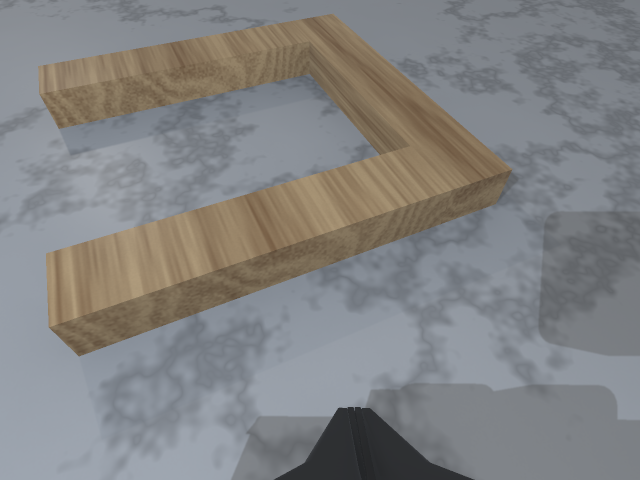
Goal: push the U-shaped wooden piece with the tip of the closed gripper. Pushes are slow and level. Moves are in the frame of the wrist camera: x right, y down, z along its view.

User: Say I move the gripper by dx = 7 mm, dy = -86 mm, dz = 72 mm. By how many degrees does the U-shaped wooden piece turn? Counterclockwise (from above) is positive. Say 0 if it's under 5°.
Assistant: 10

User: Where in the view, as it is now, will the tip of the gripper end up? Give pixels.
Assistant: (355, 155)

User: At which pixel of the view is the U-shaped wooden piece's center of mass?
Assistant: (280, 121)

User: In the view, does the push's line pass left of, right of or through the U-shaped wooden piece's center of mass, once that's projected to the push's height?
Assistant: Right of it

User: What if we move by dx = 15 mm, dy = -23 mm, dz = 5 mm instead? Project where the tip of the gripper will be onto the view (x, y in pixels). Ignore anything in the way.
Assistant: (407, 332)

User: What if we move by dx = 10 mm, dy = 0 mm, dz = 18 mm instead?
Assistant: (380, 399)

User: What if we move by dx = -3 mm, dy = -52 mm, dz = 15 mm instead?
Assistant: (338, 228)

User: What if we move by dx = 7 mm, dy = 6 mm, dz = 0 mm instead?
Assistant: (380, 447)

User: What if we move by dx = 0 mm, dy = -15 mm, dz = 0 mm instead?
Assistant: (353, 367)

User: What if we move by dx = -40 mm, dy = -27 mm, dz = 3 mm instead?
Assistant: (205, 321)
